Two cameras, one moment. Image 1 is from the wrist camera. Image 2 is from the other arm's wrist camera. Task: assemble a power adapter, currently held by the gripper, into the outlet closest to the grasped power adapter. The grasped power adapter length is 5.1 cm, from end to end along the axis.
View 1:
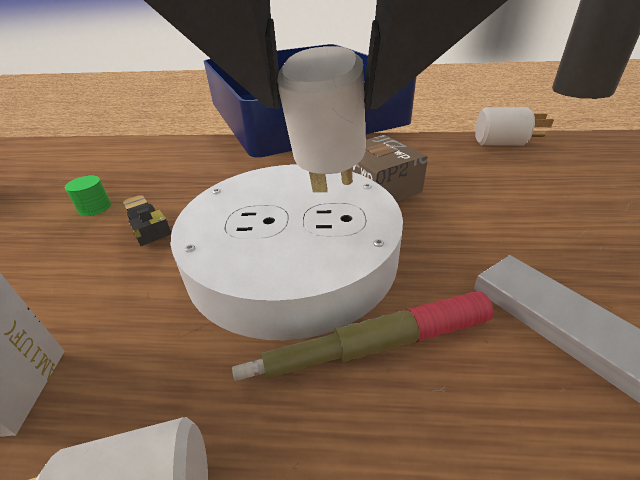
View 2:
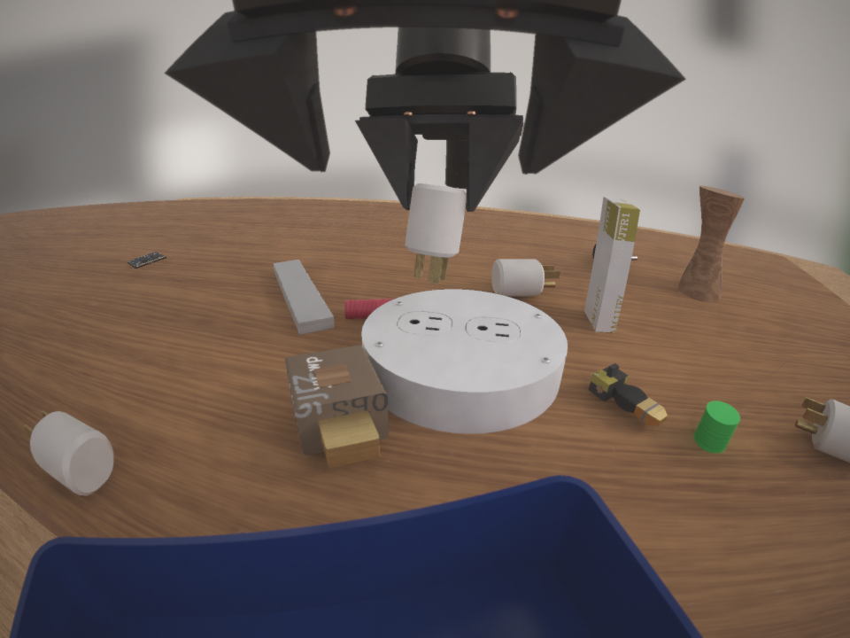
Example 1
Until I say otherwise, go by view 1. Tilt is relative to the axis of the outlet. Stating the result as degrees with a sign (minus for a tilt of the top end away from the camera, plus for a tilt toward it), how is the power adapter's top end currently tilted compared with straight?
+12°

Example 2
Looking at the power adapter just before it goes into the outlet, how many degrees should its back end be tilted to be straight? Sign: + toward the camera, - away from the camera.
-12°

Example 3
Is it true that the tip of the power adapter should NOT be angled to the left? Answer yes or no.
no

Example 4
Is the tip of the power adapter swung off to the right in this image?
Yes.

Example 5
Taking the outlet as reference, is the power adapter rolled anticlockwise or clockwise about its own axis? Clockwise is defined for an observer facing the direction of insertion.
Clockwise

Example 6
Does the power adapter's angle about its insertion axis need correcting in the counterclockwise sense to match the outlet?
Yes.

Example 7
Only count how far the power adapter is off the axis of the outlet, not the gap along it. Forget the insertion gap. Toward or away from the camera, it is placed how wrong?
Too much toward the camera

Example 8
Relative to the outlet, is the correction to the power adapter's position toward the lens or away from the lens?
Away from the lens
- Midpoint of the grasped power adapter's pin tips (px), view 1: (334, 182)
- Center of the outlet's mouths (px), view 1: (334, 218)
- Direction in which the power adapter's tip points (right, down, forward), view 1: [0.12, 0.65, 0.75]
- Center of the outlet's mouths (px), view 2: (424, 322)
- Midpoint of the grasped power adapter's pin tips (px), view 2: (427, 279)
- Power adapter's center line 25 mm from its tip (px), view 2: (434, 234)
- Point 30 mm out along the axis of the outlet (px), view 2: (426, 272)
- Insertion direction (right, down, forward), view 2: [-0.03, 0.89, 0.46]
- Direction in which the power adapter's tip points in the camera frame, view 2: [-0.14, 0.95, 0.28]
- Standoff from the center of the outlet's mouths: 23.7 mm
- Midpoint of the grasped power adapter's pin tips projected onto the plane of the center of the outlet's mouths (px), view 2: (426, 318)
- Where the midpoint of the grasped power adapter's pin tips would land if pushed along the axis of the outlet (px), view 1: (334, 225)
